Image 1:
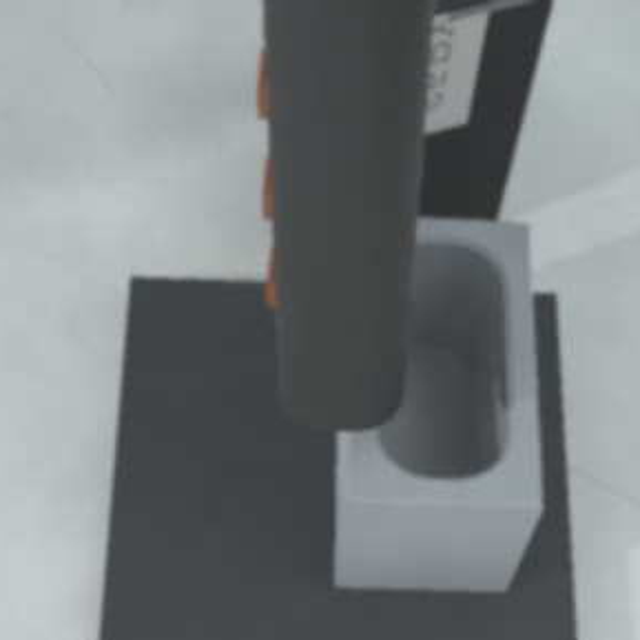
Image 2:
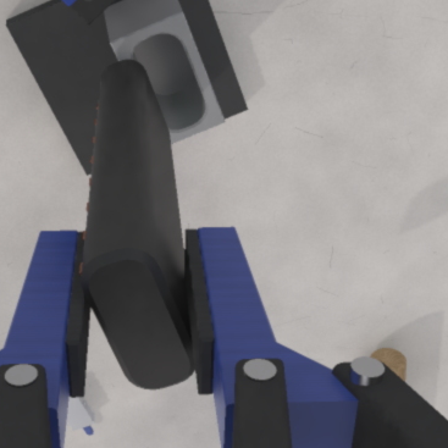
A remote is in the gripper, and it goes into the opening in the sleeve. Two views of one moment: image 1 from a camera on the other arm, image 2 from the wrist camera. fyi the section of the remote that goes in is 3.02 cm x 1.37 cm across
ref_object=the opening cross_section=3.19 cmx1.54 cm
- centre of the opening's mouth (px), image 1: (442, 353)
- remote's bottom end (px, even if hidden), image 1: (344, 332)
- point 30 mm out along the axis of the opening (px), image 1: (478, 195)
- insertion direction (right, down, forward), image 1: [-0.06, 0.39, 0.92]
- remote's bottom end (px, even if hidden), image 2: (135, 107)
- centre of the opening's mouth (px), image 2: (170, 84)
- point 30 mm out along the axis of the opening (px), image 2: (186, 133)
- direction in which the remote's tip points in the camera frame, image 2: [-0.02, -0.48, 0.88]
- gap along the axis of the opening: 4.4 mm
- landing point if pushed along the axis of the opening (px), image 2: (134, 100)
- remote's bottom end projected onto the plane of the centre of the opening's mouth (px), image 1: (342, 352)

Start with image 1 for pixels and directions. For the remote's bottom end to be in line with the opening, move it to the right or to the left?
right

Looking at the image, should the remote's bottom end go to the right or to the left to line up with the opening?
right

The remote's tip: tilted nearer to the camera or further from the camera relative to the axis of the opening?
nearer

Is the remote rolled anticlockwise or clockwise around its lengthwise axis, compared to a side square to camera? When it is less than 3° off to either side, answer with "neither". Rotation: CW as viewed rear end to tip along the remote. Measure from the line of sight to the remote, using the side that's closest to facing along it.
neither

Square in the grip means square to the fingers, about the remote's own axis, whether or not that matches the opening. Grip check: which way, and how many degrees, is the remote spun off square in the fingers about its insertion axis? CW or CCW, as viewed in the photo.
CCW 20°

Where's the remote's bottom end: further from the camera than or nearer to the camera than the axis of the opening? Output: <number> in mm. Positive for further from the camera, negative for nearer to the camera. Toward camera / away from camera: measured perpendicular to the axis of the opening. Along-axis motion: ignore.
-2.0

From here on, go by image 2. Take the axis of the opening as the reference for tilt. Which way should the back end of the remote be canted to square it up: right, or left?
It should be canted right.

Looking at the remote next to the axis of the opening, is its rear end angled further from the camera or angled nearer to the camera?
nearer

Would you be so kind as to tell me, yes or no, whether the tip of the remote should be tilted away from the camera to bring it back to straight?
No
